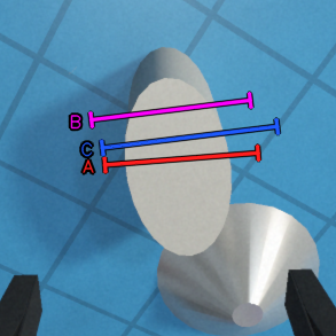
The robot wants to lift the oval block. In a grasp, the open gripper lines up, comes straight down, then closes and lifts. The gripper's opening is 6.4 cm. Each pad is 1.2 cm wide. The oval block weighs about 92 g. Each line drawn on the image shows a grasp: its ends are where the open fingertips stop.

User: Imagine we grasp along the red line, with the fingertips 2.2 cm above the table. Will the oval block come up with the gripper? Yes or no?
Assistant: Yes
